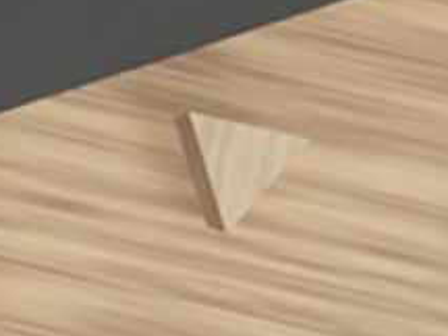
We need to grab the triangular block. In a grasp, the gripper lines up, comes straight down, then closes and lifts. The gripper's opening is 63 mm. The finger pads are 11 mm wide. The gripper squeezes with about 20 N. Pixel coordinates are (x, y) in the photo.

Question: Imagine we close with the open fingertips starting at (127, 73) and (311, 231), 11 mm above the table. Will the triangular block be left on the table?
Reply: No
